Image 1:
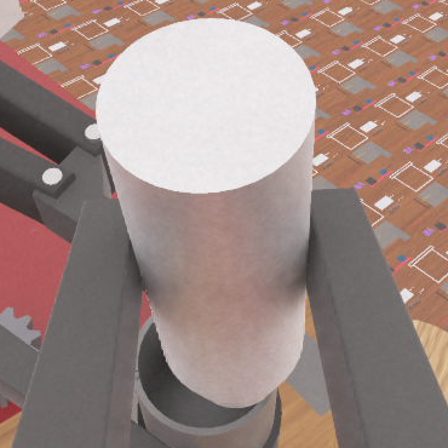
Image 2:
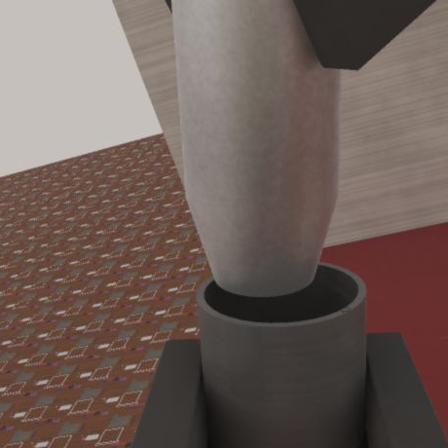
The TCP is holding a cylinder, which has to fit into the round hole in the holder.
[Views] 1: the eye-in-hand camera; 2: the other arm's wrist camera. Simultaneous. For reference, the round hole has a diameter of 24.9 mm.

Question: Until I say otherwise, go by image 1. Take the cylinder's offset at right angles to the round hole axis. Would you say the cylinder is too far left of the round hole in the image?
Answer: No
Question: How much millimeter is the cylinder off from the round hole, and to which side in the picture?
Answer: 6 mm to the right
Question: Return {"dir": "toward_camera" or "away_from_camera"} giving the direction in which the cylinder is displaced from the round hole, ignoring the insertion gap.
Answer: {"dir": "toward_camera"}
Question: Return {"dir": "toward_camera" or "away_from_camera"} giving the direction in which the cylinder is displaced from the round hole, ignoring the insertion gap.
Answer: {"dir": "toward_camera"}
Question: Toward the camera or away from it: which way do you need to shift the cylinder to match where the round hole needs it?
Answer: Away
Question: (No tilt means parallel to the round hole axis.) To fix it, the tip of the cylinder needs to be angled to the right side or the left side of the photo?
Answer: It needs to be angled to the left side.
